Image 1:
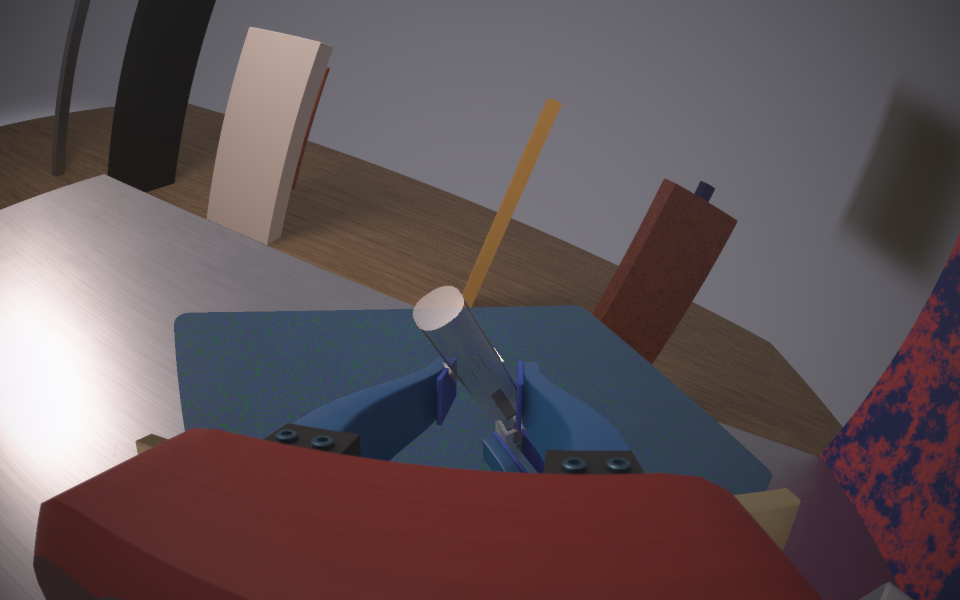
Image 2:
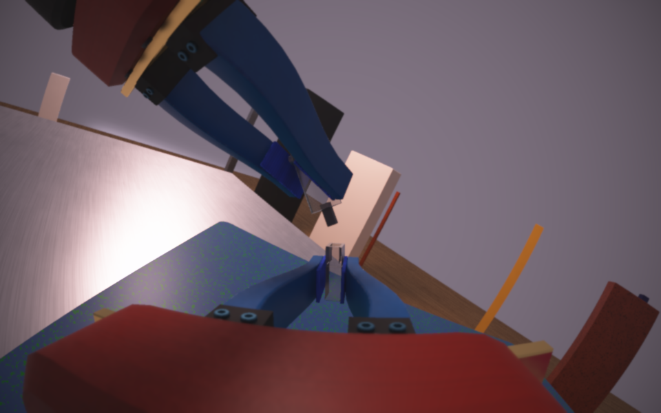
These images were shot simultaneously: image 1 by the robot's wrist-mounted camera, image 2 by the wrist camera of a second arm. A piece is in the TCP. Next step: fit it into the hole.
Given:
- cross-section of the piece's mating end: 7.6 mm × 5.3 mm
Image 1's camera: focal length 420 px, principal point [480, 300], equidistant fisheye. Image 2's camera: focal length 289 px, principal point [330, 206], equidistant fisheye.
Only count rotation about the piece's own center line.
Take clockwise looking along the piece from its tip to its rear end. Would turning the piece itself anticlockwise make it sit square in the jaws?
yes
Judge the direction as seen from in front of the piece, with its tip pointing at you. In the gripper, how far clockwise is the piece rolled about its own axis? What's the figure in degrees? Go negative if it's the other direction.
32
